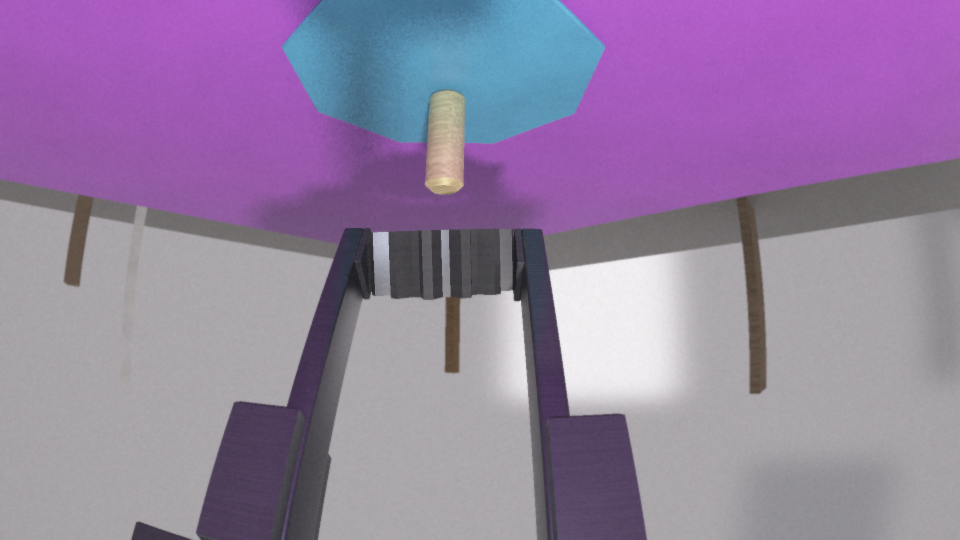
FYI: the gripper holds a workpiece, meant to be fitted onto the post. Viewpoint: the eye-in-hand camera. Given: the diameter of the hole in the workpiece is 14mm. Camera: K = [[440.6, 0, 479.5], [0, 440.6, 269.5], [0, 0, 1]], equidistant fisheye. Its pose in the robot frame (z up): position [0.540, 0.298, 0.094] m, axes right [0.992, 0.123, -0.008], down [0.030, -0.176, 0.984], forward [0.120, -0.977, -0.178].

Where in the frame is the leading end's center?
[440, 230]

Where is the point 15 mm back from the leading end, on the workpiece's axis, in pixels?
[441, 275]

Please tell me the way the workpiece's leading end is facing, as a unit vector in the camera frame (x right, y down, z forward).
[-0.02, -1.00, -0.08]

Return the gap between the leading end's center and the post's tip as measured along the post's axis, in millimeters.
14.7 mm

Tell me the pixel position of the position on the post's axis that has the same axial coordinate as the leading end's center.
[442, 231]

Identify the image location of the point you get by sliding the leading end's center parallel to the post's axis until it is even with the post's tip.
[441, 189]

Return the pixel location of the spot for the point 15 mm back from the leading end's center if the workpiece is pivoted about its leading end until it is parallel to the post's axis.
[439, 275]

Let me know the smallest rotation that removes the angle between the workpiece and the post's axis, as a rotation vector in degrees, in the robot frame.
[-14, -4, 0]

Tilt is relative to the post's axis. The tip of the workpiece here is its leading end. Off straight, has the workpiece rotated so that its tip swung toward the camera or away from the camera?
Toward the camera

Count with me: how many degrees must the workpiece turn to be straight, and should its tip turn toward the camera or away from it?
15 degrees, away from the camera.

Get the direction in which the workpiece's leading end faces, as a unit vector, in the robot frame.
[-0.06, 0.25, -0.97]

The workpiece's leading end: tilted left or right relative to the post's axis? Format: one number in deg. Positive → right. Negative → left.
-3

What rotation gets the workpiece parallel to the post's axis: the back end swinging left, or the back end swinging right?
Left
